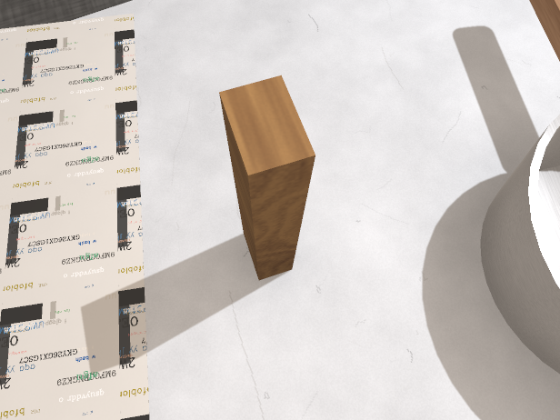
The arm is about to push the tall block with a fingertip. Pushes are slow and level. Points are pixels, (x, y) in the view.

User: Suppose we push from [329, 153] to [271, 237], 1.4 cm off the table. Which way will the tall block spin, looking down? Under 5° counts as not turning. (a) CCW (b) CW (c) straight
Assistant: a
